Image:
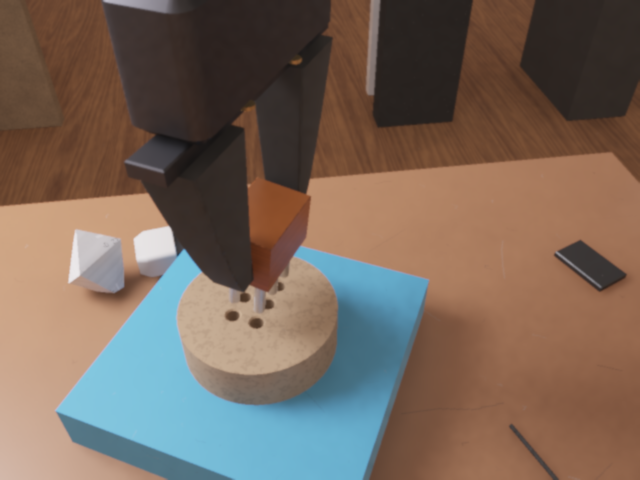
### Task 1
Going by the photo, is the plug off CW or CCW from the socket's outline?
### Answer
It's off 2° CW.
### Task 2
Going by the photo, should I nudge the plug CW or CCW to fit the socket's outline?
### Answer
Nudge it 2° CCW.
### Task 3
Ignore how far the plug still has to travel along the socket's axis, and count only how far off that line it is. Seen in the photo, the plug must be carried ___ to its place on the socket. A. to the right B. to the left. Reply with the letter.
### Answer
B
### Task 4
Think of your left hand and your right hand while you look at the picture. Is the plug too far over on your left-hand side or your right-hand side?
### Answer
It's too far over on the right-hand side.
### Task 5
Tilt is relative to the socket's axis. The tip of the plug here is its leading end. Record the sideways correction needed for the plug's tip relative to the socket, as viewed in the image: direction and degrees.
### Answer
Right, 6°
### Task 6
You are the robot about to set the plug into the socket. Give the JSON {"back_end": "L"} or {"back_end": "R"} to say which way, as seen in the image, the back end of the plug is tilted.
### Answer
{"back_end": "R"}
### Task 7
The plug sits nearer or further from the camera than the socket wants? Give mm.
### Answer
Nearer, 5.8 mm.
